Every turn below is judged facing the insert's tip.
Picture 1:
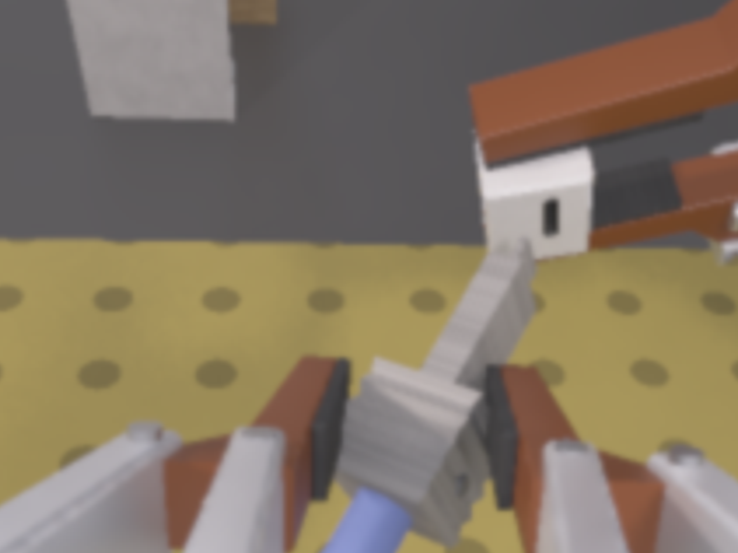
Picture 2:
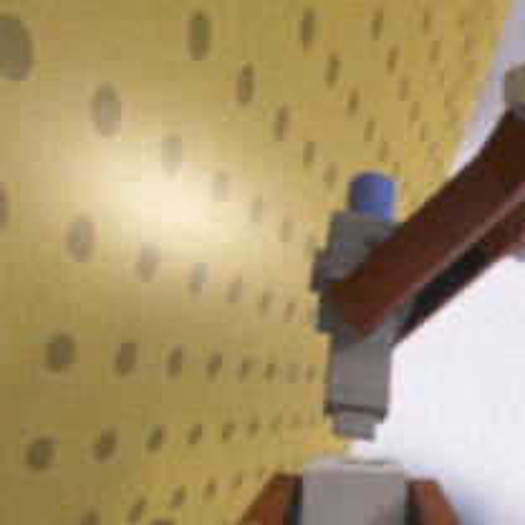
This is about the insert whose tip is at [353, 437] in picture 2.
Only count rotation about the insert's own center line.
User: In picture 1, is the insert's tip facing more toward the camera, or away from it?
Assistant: Away
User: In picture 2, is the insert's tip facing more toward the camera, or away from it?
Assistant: Toward
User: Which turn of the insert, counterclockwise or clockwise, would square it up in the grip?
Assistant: Counterclockwise
